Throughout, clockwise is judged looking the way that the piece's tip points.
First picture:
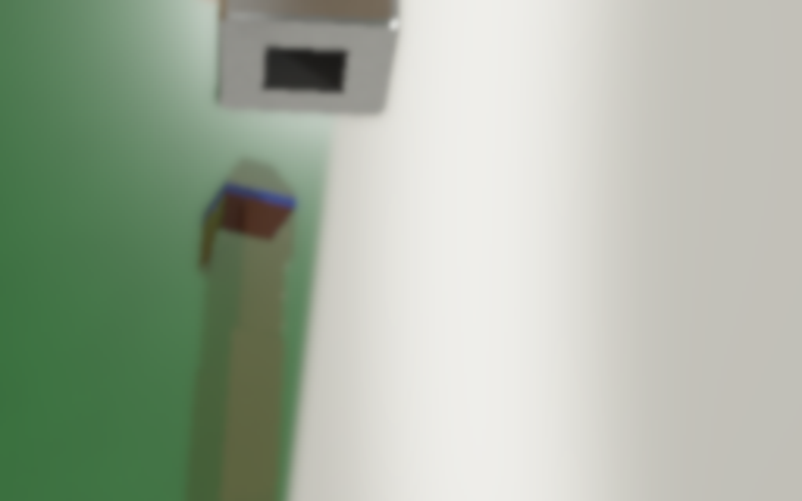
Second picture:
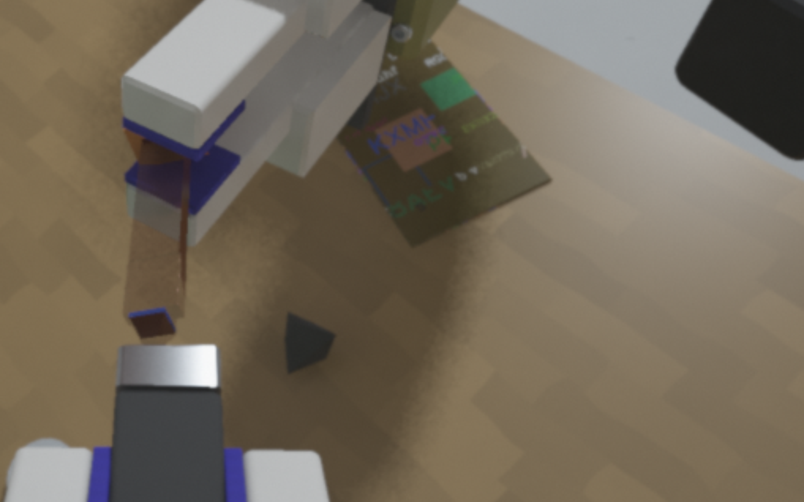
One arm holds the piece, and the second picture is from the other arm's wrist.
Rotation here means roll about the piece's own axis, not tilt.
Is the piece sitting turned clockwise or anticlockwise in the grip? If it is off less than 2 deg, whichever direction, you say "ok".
clockwise
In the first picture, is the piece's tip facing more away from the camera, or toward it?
away
